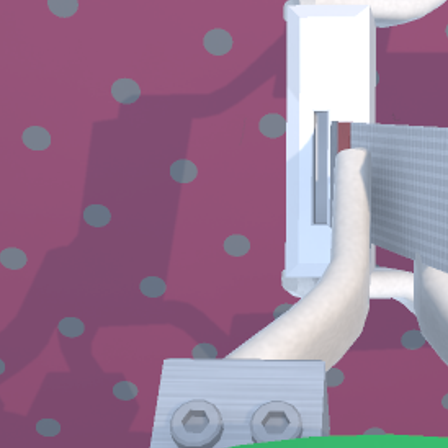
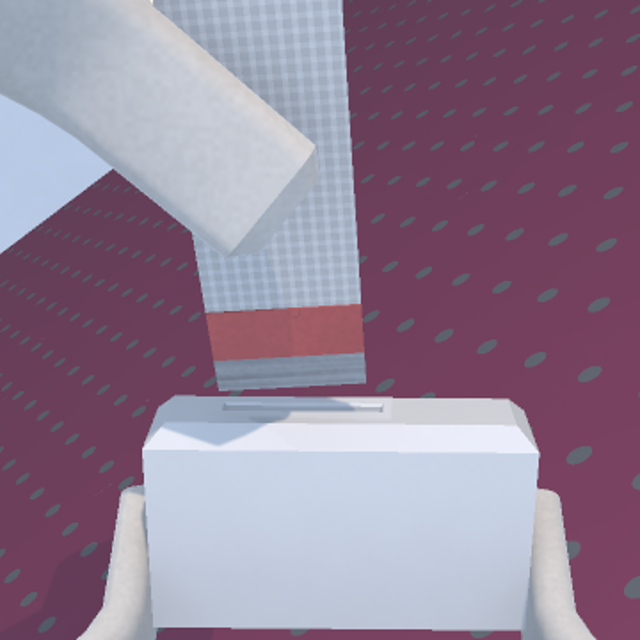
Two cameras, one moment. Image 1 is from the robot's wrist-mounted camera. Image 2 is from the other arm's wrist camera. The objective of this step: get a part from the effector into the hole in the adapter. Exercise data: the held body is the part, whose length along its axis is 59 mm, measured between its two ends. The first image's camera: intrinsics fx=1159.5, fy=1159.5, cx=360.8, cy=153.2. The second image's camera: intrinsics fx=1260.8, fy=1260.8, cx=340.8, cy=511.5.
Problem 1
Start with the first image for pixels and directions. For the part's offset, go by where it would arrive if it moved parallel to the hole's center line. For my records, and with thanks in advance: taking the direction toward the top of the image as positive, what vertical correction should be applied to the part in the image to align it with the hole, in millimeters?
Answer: +1.1 mm

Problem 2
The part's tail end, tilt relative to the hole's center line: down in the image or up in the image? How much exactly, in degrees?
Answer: down, 4 deg

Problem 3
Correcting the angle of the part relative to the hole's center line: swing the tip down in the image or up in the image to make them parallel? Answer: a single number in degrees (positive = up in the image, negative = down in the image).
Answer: -4

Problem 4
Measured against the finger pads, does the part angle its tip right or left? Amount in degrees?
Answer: left, 18 deg

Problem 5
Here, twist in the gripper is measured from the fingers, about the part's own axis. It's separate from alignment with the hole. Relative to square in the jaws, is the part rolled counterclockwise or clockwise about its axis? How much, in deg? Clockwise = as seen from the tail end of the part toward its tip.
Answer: 0 deg

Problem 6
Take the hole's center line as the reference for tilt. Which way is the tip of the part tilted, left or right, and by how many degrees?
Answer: Left, 20 degrees
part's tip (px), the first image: [332, 174]
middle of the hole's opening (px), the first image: [320, 167]
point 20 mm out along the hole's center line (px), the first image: [306, 164]
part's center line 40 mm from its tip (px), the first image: [425, 195]
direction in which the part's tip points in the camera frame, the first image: [-0.29, -0.04, 0.96]
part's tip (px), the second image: [292, 384]
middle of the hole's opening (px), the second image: [303, 406]
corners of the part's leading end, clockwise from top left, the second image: [219, 385], [366, 377], [366, 383], [218, 391]
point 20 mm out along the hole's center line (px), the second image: [302, 221]
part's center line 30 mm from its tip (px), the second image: [261, 121]
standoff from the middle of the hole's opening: 3.3 mm
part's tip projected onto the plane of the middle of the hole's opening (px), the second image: [292, 414]
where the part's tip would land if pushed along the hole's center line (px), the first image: [334, 174]
